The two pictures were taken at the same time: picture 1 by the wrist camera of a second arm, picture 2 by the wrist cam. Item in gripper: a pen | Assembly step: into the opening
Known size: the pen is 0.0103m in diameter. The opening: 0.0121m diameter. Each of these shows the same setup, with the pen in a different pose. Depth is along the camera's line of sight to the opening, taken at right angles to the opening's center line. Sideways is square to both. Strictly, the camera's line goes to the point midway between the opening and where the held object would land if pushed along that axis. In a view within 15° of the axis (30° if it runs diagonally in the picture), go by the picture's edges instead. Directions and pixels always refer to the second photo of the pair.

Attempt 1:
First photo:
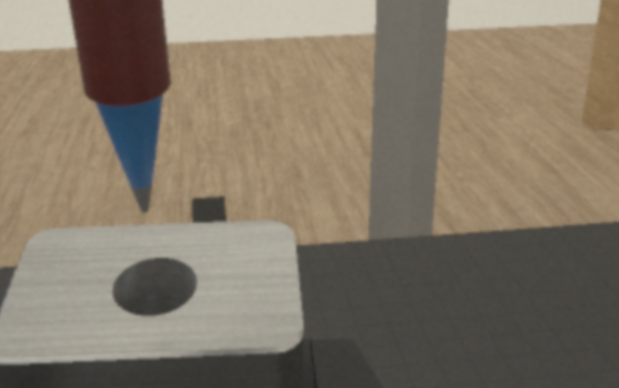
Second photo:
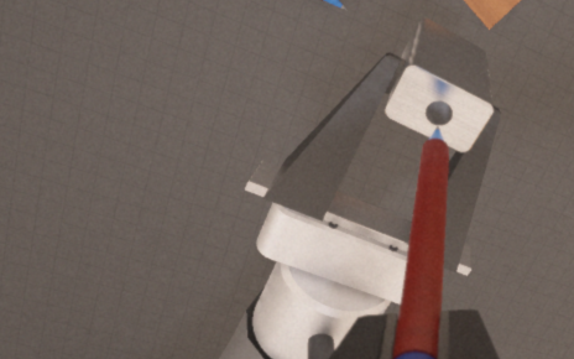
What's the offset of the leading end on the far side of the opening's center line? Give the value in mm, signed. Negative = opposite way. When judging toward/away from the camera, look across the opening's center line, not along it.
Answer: 0
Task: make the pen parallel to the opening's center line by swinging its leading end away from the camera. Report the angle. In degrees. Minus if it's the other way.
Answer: 0
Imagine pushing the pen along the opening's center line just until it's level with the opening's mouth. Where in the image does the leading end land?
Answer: (439, 113)

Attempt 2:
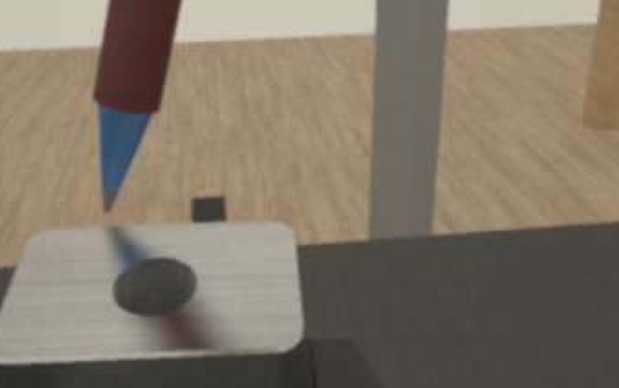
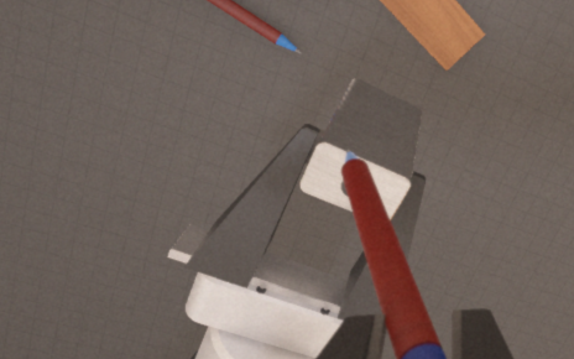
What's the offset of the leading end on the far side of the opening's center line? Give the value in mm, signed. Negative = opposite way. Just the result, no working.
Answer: -17
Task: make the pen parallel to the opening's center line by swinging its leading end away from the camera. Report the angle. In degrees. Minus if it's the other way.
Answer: -11
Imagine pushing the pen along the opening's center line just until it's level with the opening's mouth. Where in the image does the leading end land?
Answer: (348, 149)

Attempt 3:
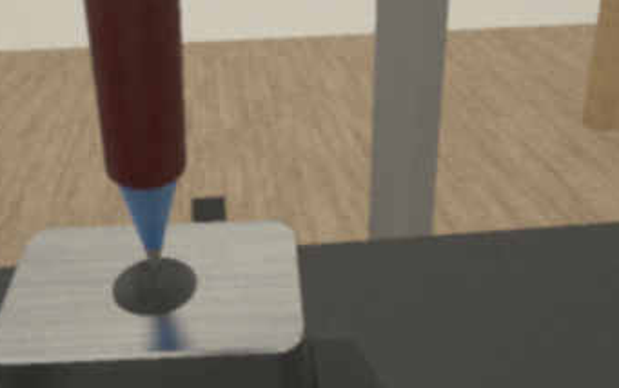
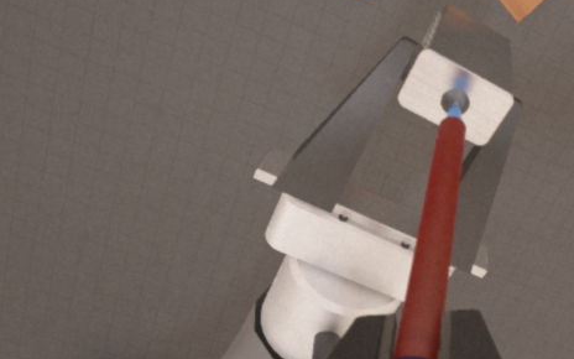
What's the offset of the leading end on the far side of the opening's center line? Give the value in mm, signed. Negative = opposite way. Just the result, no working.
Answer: -2
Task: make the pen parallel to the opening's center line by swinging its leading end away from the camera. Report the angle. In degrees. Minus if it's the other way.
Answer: 7
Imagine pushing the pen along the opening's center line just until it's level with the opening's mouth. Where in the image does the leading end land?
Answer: (457, 99)

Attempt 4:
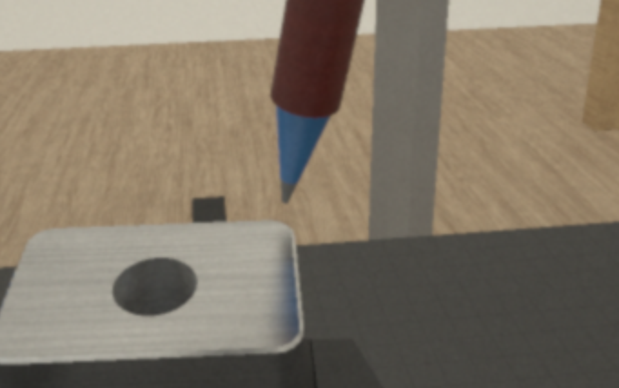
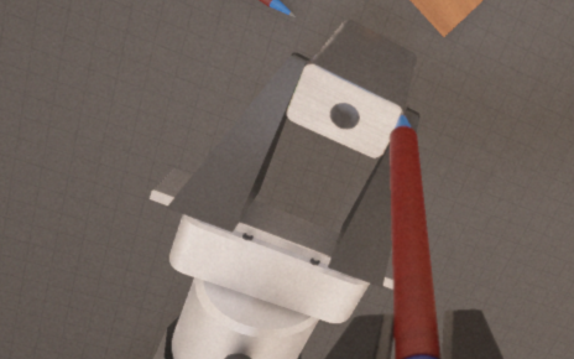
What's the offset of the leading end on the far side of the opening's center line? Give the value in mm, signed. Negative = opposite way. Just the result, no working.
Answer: -13
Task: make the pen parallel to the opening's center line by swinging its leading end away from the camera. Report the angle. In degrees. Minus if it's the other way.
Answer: 2
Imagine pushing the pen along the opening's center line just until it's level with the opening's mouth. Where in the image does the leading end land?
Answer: (402, 109)
